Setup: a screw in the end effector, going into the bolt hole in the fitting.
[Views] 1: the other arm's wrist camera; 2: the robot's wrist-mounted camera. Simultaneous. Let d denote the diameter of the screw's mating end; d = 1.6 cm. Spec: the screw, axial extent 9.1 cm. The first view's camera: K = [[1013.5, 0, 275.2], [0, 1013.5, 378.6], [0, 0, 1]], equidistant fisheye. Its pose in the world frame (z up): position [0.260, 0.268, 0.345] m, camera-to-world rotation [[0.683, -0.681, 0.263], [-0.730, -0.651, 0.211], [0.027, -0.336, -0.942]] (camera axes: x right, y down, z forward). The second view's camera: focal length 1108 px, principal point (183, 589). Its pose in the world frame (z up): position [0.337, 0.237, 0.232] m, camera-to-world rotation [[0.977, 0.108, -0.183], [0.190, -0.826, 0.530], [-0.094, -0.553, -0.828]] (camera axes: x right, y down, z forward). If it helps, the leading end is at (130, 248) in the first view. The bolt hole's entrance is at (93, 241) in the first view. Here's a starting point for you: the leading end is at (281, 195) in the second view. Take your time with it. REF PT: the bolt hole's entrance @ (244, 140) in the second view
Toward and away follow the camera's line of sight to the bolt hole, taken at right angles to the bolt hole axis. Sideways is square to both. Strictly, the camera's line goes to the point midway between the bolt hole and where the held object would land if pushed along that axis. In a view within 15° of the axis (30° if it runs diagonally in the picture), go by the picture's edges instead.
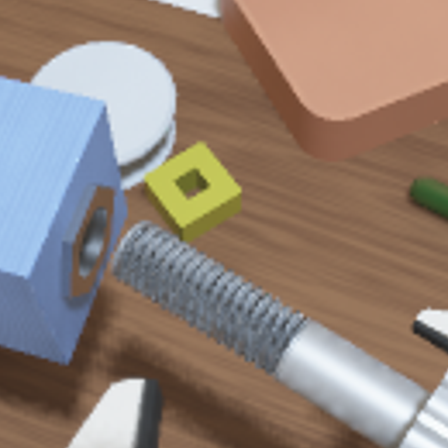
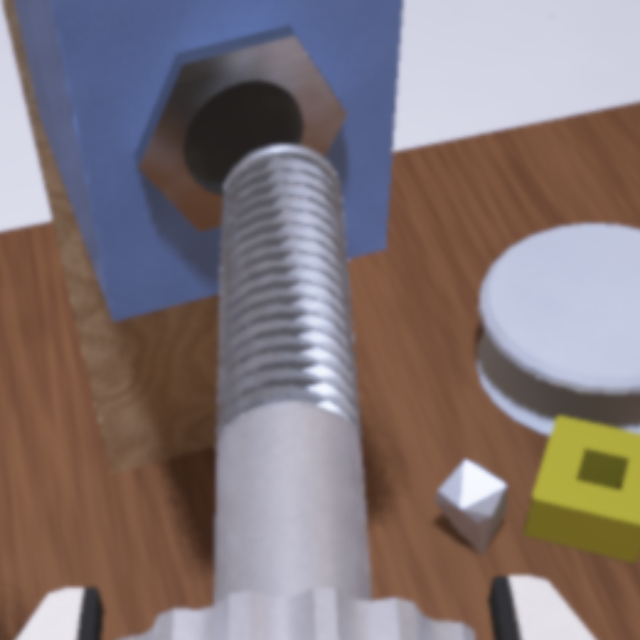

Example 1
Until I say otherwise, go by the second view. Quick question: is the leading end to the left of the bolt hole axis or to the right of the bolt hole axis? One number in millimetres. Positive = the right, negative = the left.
1.0
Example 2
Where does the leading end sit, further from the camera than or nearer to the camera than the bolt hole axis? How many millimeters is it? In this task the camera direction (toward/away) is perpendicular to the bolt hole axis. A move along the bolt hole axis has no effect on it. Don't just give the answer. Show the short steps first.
The second view: leading end at (281, 195), bolt hole at (244, 140)
The first view: leading end at (130, 248), bolt hole at (93, 241)
Let g be the gap along the axis, d the offset away from the second view's camera, and s the offset to the right in the second view
s ≈ 1.0 mm
In the second view it looks 8.3 mm out along the axis: 0.61 g + 0.8 d = 8.3
In the first view it looks 8.7 mm out along the axis: 0.96 g + 0.28 d + 0.01 s = 8.7
Solving: g = 7.7 mm, d = 4.5 mm
=> 4.5 mm further
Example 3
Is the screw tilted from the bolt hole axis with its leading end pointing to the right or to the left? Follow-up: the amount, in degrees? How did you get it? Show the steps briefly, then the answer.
Leading end at (281, 195)
50 mm back along its center line: (289, 489)
If it were straight, that would be at (431, 472)
The difference has a component of 130.7 px to the left
At about 9.59 px/mm, that's 130.7 / 9.59 = 13.6 mm
Its rear end leans asin(13.6 / 50) = 16° that way, so its leading end points to the right
=> 16 deg right
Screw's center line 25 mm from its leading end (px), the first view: (220, 303)
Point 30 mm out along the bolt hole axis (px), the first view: (219, 276)
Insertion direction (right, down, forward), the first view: [-0.96, -0.28, 0.07]
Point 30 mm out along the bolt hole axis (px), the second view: (320, 284)
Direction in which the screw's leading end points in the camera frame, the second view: [0.03, -0.82, 0.57]
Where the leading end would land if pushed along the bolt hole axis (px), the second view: (263, 161)
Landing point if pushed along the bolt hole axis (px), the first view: (99, 239)
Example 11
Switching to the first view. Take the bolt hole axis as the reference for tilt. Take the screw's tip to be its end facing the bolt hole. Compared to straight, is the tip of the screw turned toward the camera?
No
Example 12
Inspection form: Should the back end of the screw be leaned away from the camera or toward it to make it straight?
The back end should be leaned 8° away from the camera.
